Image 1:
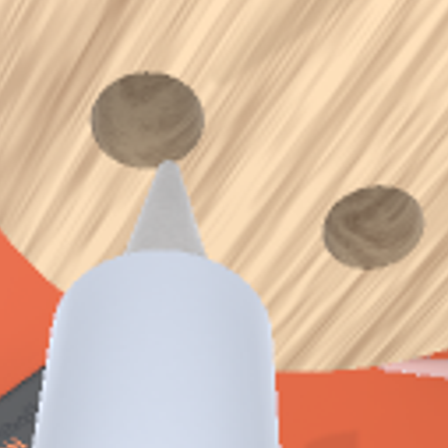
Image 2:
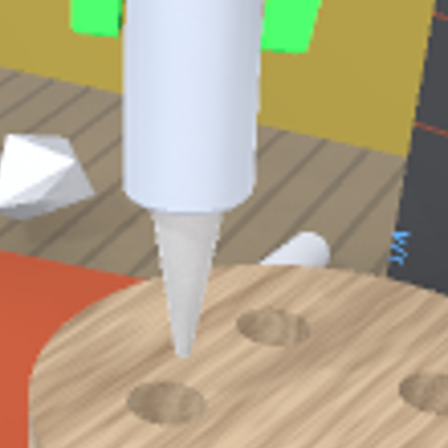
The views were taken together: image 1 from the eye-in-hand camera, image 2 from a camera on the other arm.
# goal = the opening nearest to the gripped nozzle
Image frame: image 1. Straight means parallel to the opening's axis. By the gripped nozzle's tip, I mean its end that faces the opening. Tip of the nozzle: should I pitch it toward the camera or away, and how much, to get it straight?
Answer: Toward, 3.5°
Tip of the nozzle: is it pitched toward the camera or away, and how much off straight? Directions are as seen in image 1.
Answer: Away, 3.5°
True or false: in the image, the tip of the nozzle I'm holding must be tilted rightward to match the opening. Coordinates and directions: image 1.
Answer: False
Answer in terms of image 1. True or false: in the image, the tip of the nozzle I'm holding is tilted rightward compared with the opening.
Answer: True
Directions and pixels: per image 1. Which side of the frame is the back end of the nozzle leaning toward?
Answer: Left
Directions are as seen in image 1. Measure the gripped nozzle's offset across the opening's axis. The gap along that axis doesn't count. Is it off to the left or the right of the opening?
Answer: right
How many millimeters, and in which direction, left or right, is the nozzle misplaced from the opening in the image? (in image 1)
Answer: 2.1 mm, right
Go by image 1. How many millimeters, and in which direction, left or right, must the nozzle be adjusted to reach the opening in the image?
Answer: 2.1 mm, left
